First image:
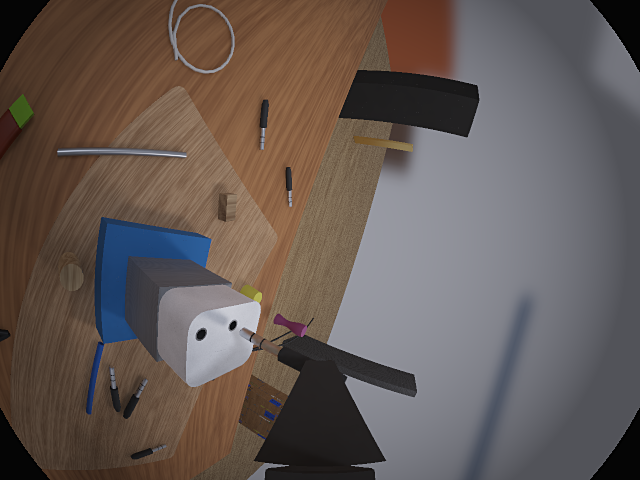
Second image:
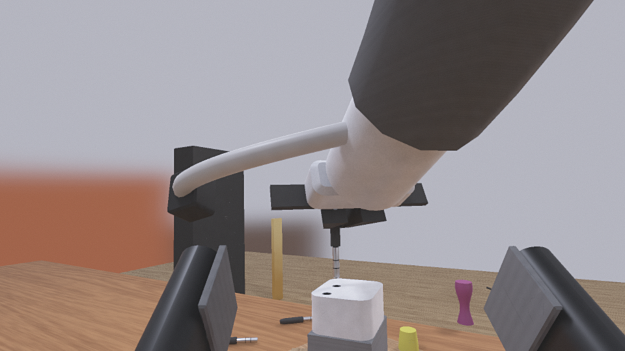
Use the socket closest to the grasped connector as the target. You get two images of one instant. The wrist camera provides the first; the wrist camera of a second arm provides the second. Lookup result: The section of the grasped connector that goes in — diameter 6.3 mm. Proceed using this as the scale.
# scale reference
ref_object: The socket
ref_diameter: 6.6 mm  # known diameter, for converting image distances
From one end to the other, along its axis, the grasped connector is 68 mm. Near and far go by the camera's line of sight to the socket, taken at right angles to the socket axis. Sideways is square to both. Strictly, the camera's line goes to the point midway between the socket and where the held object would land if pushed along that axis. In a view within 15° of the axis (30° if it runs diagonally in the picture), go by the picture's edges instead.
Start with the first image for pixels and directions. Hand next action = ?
It's lined up and straight, so push it straight in.
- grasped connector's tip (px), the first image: (241, 331)
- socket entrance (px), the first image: (232, 325)
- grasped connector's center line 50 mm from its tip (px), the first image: (313, 369)
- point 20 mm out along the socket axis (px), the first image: (257, 340)
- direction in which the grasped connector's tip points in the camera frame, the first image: [-0.89, -0.25, 0.38]
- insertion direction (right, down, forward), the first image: [-0.89, -0.25, 0.38]
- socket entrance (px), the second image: (336, 286)
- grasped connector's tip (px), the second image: (336, 277)
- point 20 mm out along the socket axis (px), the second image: (336, 264)
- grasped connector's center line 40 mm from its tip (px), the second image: (335, 235)
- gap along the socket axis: 7.7 mm
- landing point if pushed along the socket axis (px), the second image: (336, 286)
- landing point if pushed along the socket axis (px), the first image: (232, 325)
